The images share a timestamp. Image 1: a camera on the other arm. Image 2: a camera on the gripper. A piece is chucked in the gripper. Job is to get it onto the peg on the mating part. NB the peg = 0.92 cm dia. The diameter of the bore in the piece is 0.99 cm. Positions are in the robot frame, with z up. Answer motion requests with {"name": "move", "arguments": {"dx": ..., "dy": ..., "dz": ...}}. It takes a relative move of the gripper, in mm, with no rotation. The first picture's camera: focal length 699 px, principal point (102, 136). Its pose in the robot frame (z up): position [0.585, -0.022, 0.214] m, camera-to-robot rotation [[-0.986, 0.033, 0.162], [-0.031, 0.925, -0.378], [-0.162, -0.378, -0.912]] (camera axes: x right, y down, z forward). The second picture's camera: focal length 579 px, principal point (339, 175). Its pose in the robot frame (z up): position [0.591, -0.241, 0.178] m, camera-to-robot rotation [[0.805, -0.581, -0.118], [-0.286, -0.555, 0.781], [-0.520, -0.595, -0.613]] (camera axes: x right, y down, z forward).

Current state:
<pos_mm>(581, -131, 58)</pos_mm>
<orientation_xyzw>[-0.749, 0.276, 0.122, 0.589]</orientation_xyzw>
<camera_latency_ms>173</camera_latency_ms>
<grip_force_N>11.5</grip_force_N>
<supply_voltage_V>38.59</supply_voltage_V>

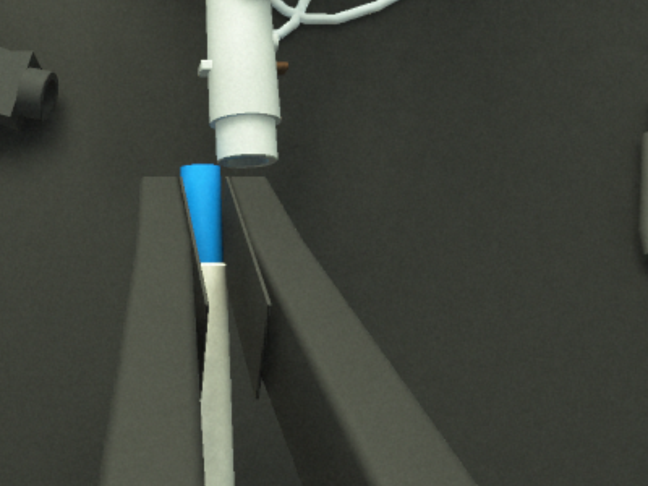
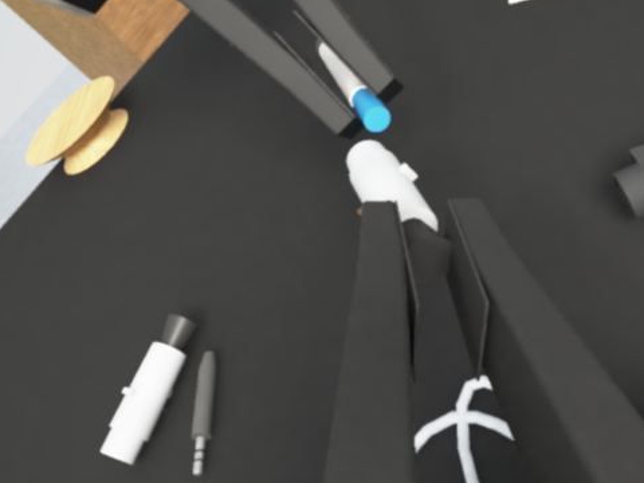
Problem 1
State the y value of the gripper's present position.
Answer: -131 mm

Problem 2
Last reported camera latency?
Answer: 173 ms
